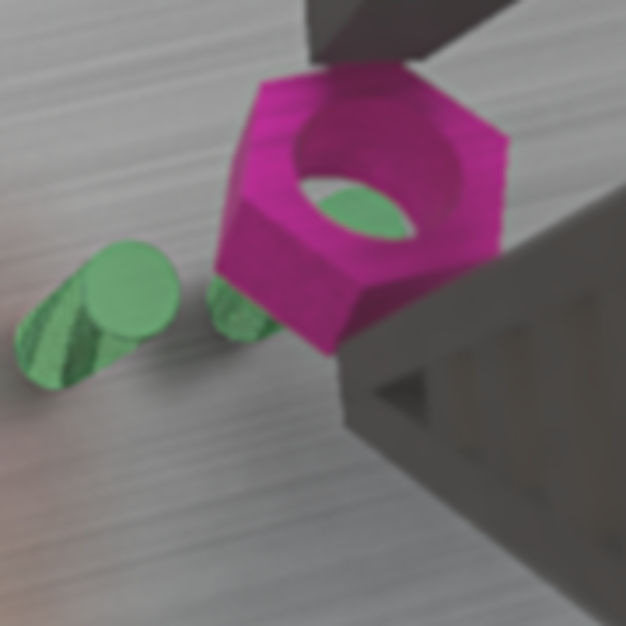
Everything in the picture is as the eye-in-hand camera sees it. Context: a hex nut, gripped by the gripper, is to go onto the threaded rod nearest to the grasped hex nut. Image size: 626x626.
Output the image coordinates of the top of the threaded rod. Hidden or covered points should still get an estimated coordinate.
[131, 289]

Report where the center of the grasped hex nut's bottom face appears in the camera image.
[339, 245]

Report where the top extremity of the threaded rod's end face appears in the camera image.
[131, 240]

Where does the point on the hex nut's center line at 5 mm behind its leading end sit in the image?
[367, 187]

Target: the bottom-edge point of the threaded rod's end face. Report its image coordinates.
[132, 340]

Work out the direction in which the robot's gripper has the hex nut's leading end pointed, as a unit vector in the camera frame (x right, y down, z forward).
[-0.08, 0.48, 0.87]

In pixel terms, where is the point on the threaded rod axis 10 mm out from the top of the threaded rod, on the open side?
[165, 264]

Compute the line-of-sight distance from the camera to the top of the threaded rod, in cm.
14.7 cm

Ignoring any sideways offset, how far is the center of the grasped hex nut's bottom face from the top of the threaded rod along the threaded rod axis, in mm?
44.4 mm

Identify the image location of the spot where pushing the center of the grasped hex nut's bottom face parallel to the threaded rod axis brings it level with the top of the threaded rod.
[138, 363]

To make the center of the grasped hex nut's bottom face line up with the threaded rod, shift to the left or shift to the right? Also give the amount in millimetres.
0.4 mm left

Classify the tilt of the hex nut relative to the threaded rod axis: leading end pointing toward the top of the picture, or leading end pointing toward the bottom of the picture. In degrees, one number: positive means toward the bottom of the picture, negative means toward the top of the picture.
24

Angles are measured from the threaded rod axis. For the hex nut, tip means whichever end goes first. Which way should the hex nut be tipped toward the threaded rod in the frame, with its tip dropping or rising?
rising

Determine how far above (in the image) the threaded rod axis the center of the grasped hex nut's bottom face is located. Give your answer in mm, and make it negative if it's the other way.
-5.6

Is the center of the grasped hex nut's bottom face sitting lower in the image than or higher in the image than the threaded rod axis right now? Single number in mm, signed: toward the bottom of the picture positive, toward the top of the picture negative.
5.6

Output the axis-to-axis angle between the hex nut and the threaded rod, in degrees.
24
